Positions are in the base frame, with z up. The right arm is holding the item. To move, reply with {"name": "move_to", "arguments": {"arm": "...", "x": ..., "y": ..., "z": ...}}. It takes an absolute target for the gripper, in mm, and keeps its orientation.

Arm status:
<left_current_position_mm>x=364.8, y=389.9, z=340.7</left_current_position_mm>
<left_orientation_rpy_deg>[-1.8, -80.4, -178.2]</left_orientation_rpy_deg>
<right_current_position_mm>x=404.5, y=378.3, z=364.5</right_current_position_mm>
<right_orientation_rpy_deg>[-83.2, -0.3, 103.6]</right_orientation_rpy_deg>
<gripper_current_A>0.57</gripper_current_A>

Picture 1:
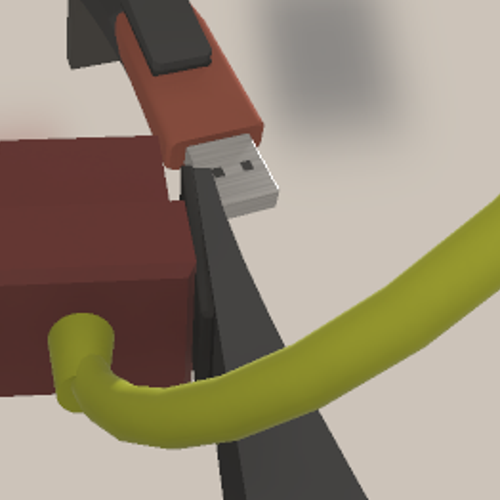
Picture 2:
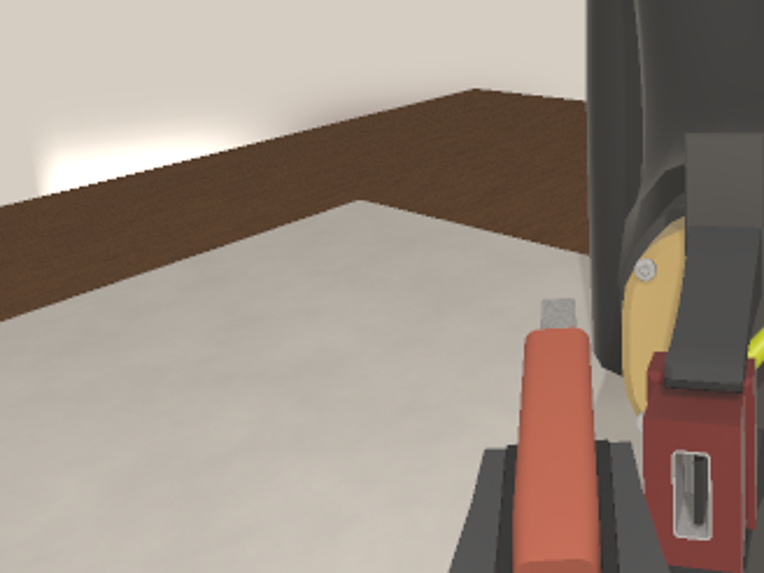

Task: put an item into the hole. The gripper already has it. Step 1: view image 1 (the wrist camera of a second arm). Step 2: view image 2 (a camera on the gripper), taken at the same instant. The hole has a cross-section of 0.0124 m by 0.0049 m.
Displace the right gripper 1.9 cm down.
{"name": "move_to", "arguments": {"arm": "right", "x": 404.5, "y": 378.3, "z": 345.5}}
